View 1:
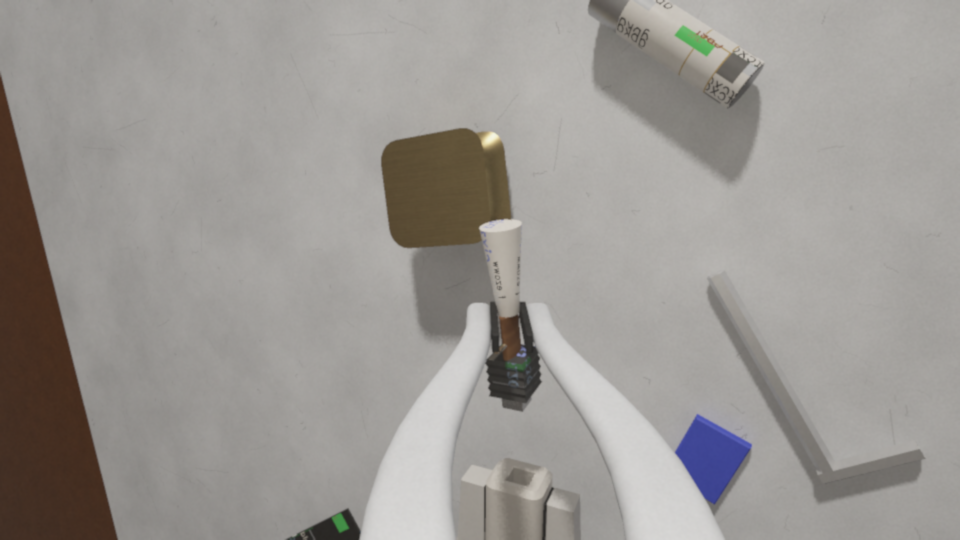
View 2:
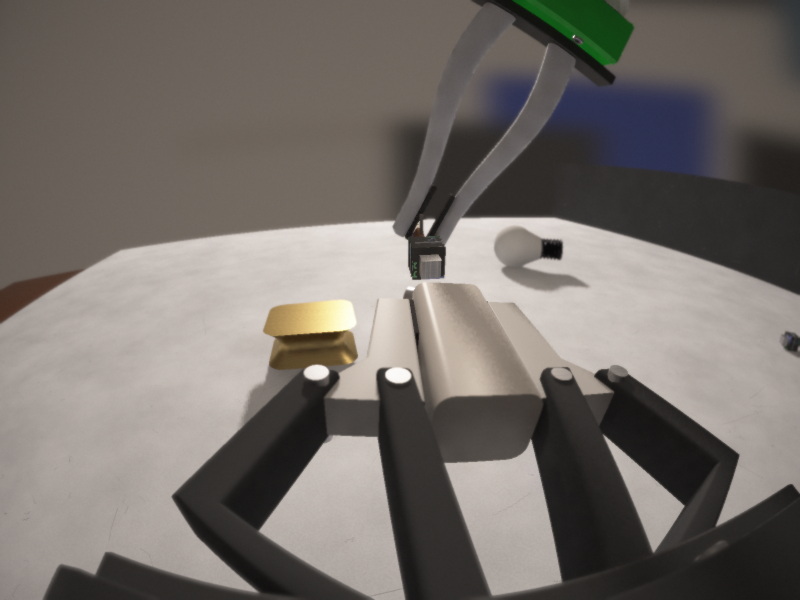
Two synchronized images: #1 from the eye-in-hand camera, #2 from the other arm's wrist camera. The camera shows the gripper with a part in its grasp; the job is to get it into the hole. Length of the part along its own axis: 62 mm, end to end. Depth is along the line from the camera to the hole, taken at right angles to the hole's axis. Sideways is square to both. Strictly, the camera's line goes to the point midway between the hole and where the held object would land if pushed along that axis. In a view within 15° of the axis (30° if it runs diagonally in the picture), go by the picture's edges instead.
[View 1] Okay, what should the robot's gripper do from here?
Swing the part's tail end 6° right and 3° farther from the camera, pivoting on its tip. Twist it 4° counterclockwise, as seen from its tail end. Move the part 1.7 mm right. Then slide it straight in.
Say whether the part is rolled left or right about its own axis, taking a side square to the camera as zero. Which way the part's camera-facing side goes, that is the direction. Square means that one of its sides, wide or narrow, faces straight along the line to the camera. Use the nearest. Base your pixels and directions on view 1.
Left
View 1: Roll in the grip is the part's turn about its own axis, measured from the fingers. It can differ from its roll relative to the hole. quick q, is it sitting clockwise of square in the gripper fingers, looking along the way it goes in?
yes
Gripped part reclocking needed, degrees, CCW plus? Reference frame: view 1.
+28°
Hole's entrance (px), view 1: (520, 476)
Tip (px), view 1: (517, 404)
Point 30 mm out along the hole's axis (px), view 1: (522, 398)
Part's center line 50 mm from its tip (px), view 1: (504, 262)
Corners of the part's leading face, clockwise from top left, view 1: (511, 396), (531, 400), (523, 412), (502, 408)
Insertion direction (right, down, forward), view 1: [0.00, 0.96, 0.27]
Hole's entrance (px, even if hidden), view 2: (447, 304)
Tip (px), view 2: (431, 270)
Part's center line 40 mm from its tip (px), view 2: (415, 233)
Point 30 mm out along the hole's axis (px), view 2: (434, 270)
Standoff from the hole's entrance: 28.1 mm
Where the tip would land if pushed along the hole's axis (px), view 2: (442, 301)
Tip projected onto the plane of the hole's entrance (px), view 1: (515, 476)
